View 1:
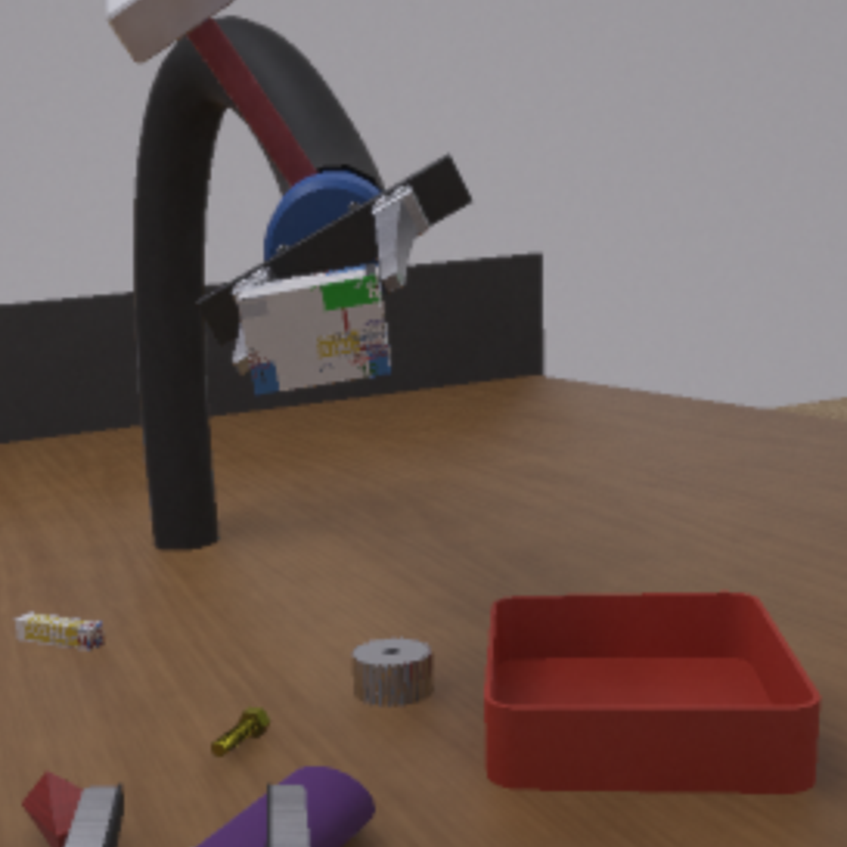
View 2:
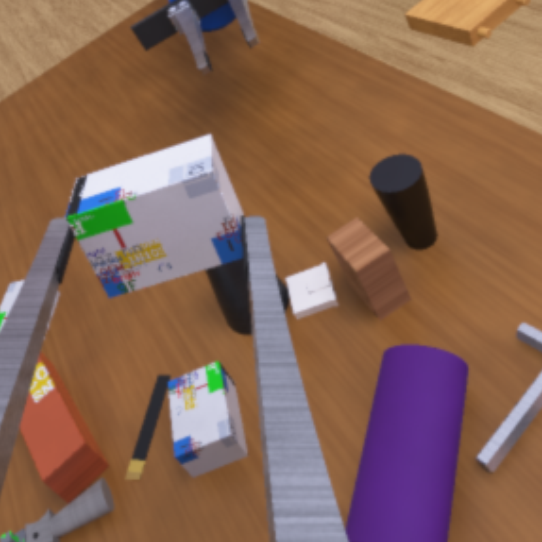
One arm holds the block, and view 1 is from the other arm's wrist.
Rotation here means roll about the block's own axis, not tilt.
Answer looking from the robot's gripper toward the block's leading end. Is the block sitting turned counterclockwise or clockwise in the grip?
counterclockwise
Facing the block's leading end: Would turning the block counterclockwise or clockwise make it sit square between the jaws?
counterclockwise
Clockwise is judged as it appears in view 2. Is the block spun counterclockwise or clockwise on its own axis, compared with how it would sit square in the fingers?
counterclockwise
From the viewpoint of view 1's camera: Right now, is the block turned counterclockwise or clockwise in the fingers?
clockwise
